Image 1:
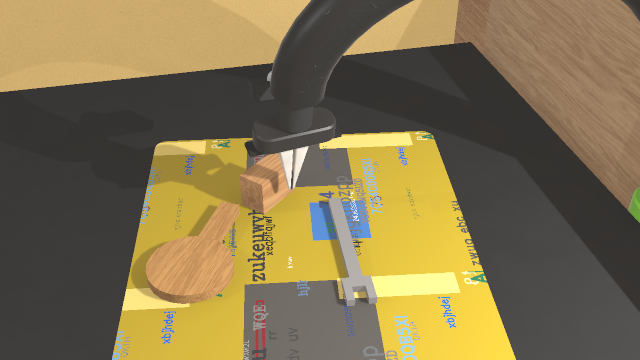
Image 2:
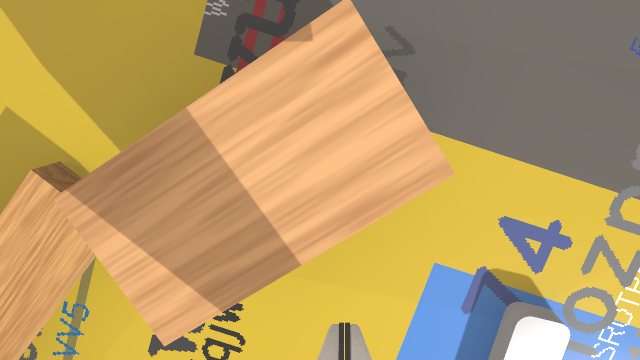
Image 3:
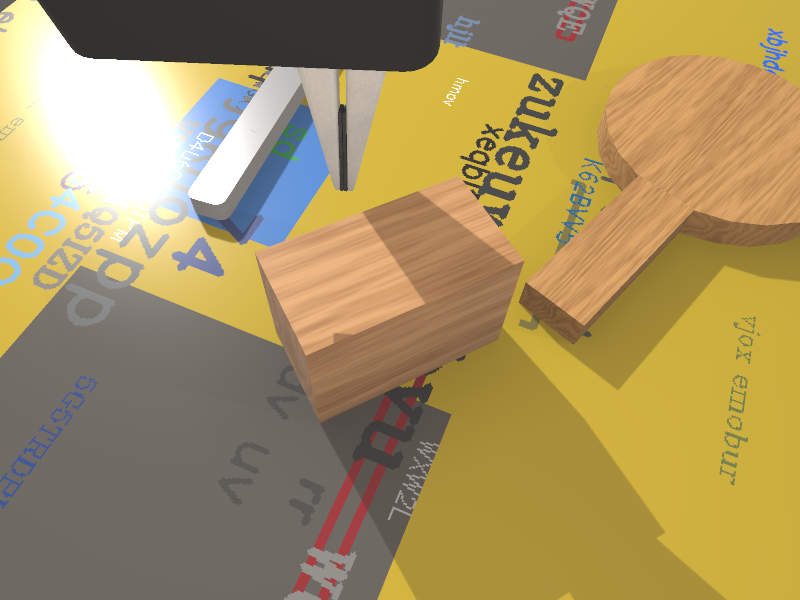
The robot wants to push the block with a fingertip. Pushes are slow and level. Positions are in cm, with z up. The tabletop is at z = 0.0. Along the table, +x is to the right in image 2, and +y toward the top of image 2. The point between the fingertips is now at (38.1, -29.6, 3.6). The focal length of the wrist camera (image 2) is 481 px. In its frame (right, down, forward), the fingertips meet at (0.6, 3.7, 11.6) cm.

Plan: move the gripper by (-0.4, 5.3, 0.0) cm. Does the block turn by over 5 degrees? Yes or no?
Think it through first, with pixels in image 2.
The push goes from (344, 331) to (329, 109).
In image 2, it goes mostly up.
The center of mass is at (267, 165). Projected to the push's height, it's at (259, 173).
The push's line passes right of the center of mass.
Pushing up, right of the center of mass, turns it counterclockwise.
Answer: Yes

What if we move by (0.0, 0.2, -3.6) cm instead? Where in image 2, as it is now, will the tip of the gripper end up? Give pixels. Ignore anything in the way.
(344, 266)

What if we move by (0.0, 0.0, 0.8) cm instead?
(344, 350)
